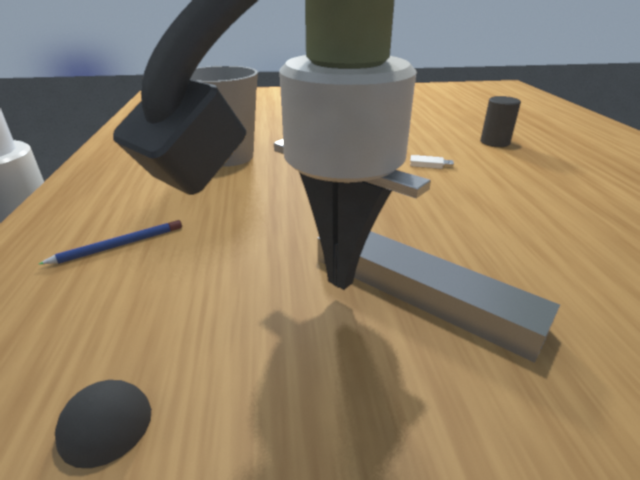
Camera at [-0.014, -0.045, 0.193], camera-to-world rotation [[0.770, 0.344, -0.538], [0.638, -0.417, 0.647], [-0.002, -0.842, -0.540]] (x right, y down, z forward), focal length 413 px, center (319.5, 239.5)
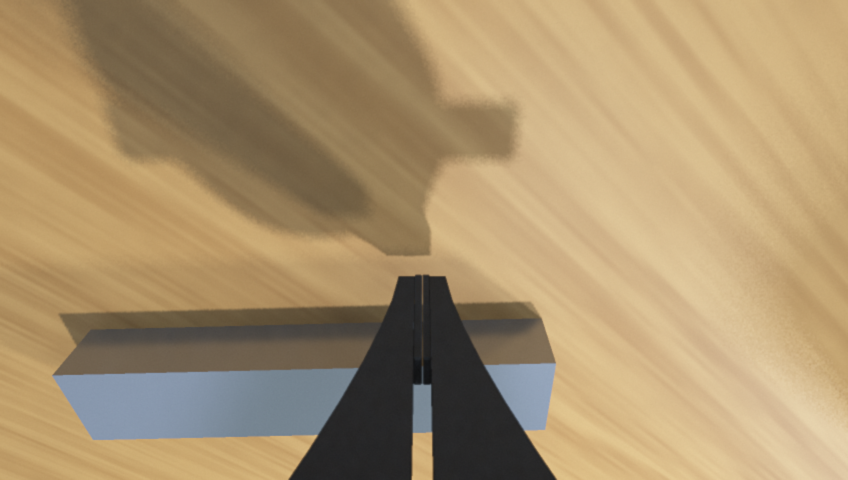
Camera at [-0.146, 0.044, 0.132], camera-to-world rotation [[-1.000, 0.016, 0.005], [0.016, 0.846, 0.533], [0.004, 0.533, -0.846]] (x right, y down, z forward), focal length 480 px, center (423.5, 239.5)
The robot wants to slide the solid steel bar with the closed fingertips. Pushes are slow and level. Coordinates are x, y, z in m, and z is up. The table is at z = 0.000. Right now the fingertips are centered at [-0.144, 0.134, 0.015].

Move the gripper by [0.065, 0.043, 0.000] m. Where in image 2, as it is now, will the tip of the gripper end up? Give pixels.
[240, 384]

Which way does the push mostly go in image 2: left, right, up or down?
left

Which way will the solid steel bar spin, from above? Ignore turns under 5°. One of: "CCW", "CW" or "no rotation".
CCW

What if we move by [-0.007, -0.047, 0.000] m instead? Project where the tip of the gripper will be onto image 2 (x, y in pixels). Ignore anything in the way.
[445, 140]
